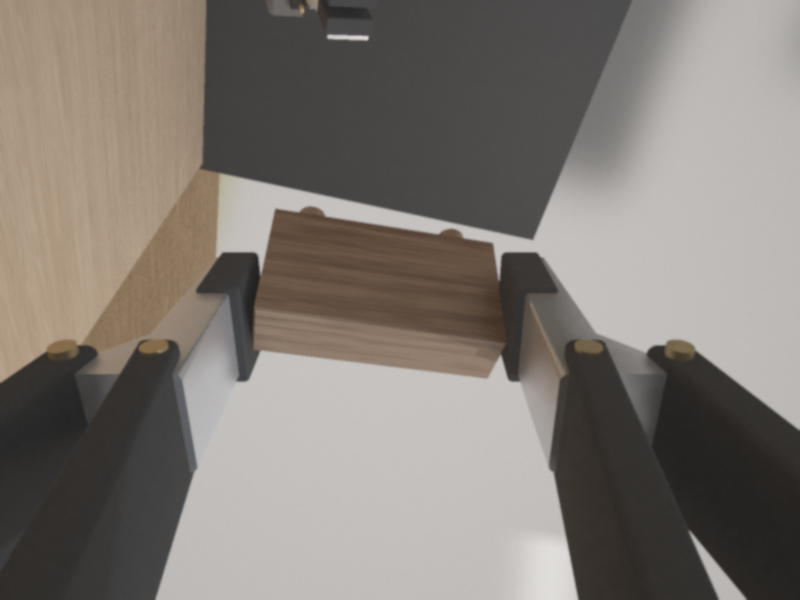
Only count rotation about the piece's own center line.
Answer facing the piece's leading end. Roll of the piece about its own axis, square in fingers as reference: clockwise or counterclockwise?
counterclockwise

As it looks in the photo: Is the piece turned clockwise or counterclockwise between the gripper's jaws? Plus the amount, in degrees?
clockwise, 12°

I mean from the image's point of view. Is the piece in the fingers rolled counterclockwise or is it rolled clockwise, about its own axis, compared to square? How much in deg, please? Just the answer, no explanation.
clockwise, 12°

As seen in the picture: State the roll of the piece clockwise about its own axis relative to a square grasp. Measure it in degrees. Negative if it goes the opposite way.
12

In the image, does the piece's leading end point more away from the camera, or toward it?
away
